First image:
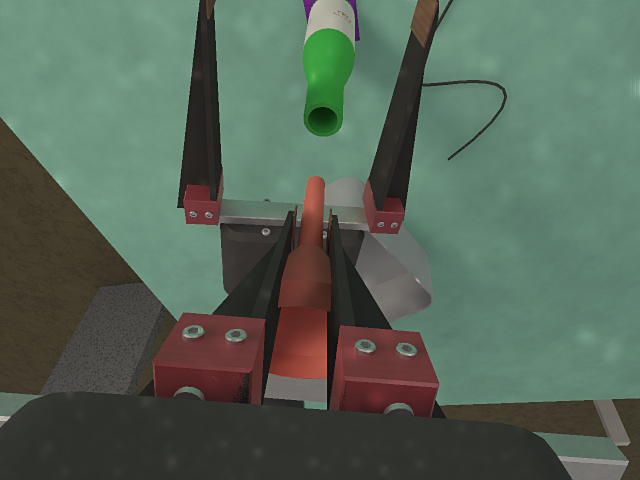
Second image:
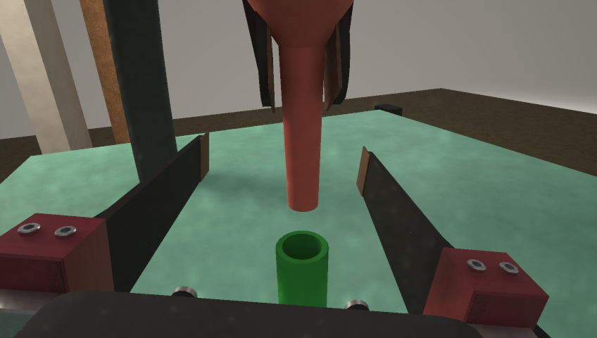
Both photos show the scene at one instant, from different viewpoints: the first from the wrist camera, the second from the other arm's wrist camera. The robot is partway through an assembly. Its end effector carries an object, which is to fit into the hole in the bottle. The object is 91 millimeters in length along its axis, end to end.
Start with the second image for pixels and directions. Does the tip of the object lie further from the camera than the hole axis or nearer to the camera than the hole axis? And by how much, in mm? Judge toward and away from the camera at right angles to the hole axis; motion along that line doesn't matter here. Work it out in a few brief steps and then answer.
The second image: leading end at (303, 203), hole at (302, 245)
The first image: leading end at (315, 182), hole at (322, 120)
Let g be the gap along the axis, d the offset away from the second image's camera, and s the offset to the right in the second image
s ≈ 0.5 mm
In the second image it looks 12.6 mm out along the axis: 0.78 g + 0.63 d = 12.6
In the first image it looks 30.8 mm out along the axis: 0.54 g - 0.84 d + 0.06 s = 30.8
Solving: g = 30.1 mm, d = -17.3 mm
Answer: 17.3 mm nearer
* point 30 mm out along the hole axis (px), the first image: (319, 155)
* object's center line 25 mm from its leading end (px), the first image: (312, 217)
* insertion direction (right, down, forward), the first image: [0.04, -0.76, 0.64]
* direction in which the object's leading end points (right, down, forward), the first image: [0.04, -0.76, 0.64]
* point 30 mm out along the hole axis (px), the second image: (301, 178)
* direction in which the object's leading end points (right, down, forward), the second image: [0.01, 0.90, 0.44]
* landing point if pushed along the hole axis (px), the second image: (303, 278)
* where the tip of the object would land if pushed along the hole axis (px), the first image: (319, 146)

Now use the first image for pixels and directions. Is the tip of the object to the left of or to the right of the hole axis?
left

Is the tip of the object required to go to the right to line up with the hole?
yes

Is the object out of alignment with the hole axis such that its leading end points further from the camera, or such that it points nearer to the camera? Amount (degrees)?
0°
